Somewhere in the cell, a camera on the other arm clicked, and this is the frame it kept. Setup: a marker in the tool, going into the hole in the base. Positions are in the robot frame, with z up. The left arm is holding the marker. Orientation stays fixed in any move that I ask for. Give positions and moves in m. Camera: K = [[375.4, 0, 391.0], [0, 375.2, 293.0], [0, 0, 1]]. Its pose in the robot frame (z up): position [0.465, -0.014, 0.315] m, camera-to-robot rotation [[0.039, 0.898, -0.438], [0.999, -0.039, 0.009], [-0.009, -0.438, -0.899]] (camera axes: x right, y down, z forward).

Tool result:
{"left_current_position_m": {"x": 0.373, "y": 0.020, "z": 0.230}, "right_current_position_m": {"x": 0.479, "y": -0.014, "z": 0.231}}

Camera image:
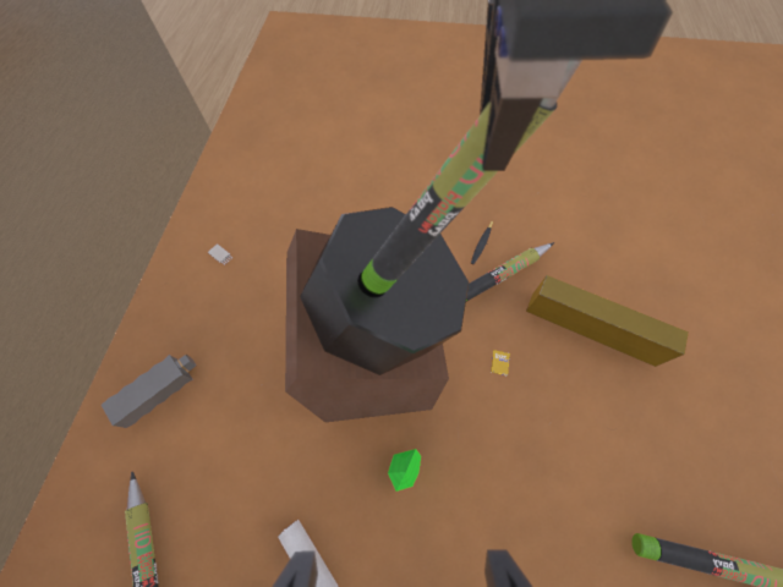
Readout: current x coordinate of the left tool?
0.373 m
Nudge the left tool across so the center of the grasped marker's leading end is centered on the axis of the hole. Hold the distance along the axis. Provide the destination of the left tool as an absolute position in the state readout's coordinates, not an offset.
{"x": 0.373, "y": 0.020, "z": 0.230}
